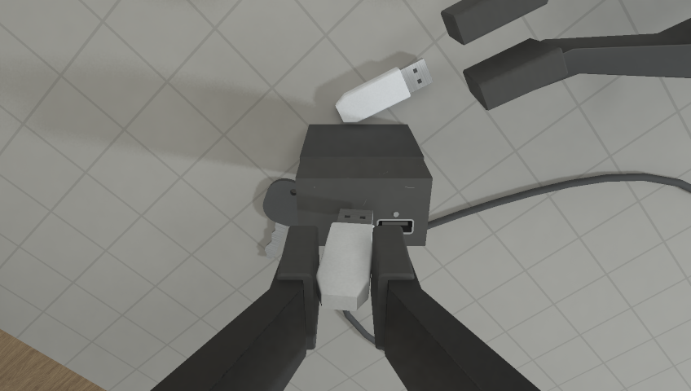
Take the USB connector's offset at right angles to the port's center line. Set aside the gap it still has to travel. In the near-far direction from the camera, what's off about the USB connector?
It's too near the camera.
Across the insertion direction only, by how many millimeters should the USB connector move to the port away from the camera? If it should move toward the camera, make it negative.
+8.8 mm
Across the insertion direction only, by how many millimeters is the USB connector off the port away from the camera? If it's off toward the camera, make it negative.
-8.8 mm
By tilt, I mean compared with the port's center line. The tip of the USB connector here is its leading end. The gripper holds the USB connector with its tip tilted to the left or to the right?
The tip is tilted to the right.
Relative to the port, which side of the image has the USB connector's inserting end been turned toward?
Right
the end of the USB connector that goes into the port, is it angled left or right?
right
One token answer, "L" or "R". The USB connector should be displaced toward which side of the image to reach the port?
R
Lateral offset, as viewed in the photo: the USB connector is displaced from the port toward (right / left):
Left
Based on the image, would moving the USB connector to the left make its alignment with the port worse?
Yes
